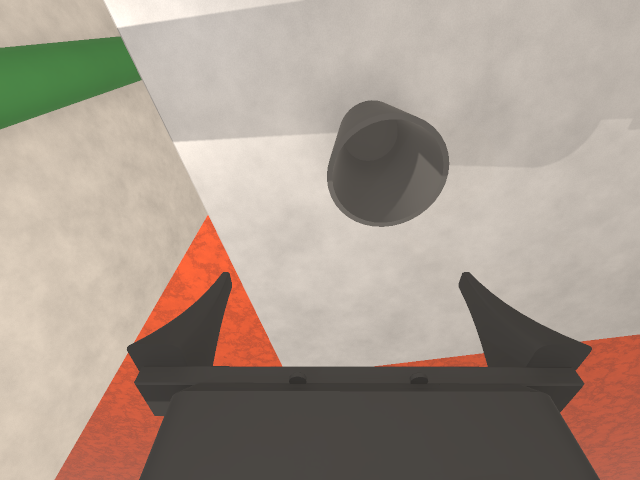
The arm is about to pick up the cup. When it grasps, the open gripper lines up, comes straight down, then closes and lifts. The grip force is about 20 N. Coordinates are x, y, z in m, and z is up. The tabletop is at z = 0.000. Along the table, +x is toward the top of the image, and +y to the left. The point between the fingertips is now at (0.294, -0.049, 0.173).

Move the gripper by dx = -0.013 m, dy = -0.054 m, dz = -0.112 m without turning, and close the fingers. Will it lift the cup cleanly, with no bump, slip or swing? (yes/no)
no
